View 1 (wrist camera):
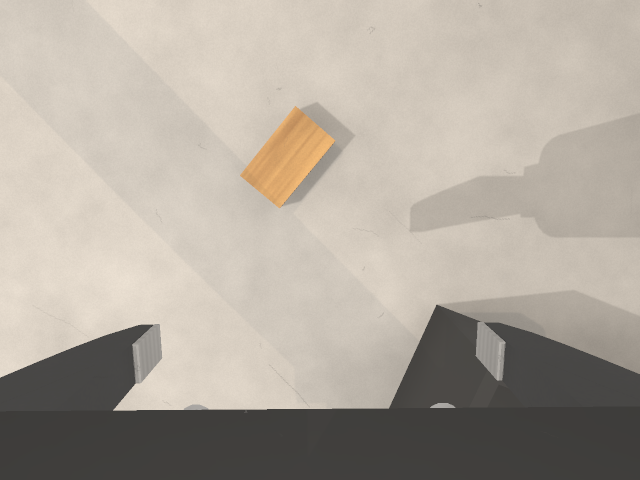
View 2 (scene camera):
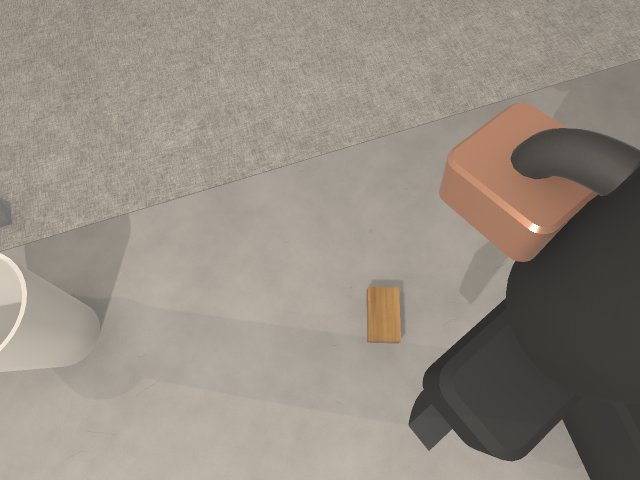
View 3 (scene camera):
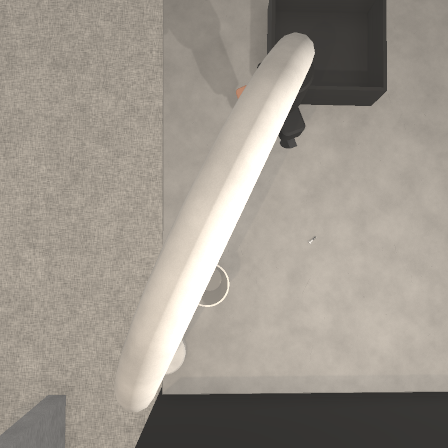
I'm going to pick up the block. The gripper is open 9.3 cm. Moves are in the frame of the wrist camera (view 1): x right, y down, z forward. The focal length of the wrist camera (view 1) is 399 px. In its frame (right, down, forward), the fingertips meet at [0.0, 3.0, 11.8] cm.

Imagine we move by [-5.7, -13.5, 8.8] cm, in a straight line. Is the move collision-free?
Yes
